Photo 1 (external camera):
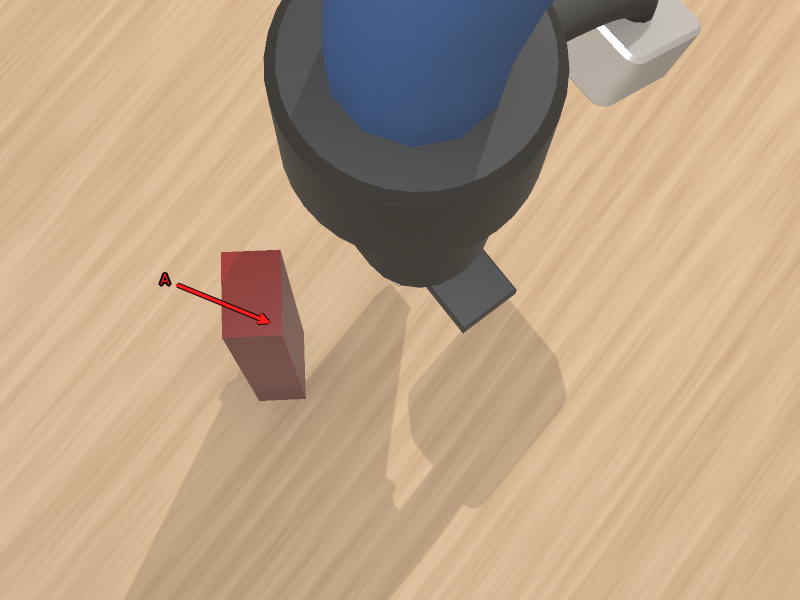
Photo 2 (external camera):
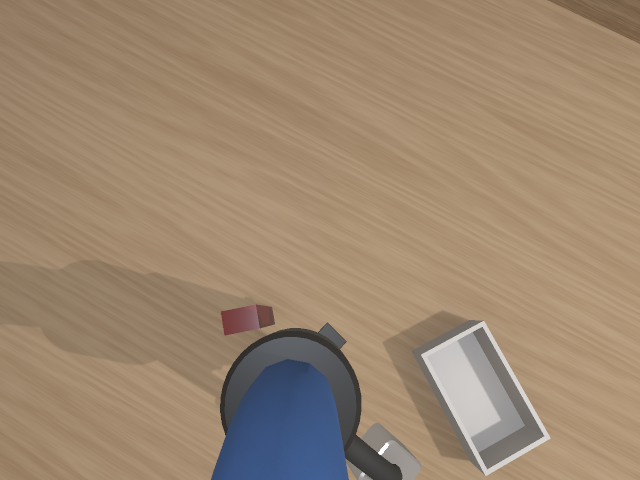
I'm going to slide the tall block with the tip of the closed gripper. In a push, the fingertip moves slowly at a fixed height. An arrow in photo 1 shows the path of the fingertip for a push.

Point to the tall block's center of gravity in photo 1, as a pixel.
(268, 334)

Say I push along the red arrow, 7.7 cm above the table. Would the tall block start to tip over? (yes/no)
yes
